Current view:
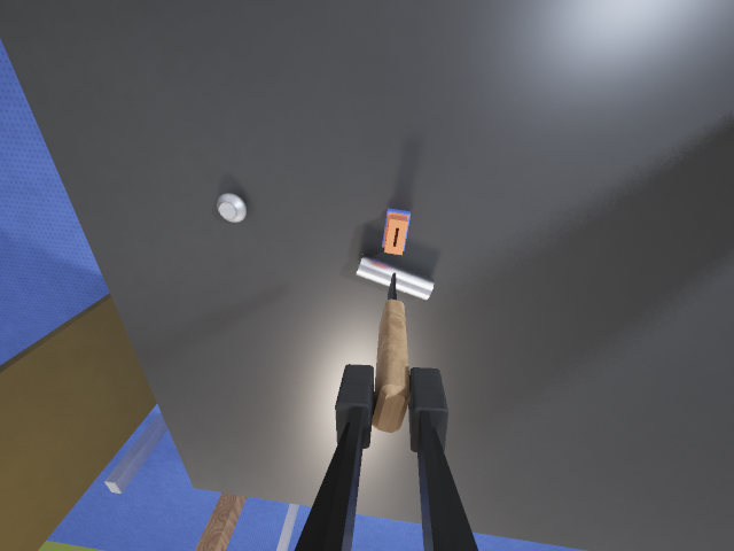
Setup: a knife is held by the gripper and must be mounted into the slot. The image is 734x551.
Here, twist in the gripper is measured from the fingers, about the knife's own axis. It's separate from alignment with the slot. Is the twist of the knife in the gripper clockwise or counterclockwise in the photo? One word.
clockwise
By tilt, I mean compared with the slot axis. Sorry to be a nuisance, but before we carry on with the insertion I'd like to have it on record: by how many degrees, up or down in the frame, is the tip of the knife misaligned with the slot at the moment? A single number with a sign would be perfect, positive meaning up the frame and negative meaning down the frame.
+3°
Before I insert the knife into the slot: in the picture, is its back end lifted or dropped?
Dropped
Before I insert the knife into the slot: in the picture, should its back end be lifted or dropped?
Lifted
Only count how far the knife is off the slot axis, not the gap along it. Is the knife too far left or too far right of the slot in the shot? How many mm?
Left, 2.7 mm
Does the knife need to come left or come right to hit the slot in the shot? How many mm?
Right, 2.7 mm
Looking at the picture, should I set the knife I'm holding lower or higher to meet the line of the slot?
higher
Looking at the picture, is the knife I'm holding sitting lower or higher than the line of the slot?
lower
